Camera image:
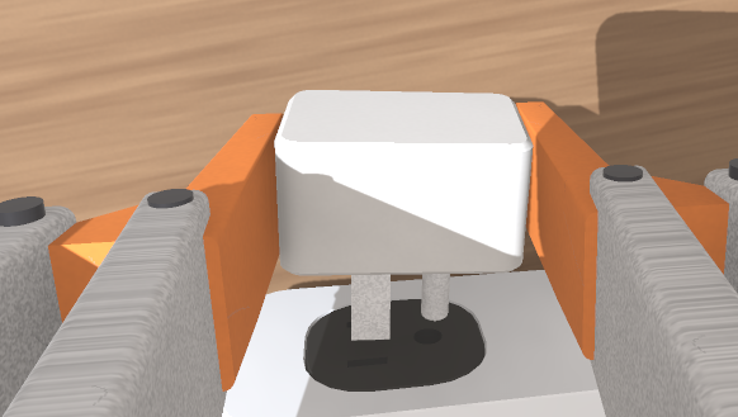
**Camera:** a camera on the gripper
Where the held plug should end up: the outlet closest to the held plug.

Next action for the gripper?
Tilt the held plug's rear end 2.2° to the left and 5.8° further from the camera, pivoting on its tip. Roll it 3.7° anticlockwise, as seen from its rear end. Shift the held plug 1.1 mm to the left and 1.6 mm further from the camera. Then push it straight in.
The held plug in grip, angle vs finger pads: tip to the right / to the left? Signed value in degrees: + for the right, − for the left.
-3.7
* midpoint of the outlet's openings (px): (395, 339)
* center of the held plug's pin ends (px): (401, 315)
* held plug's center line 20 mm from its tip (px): (403, 214)
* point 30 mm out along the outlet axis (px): (391, 182)
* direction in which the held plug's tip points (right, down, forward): [-0.06, 0.93, 0.37]
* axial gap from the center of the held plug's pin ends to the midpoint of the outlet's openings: 5.7 mm
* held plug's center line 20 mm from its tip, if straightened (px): (398, 209)
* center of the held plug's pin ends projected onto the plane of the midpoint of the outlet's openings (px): (401, 343)
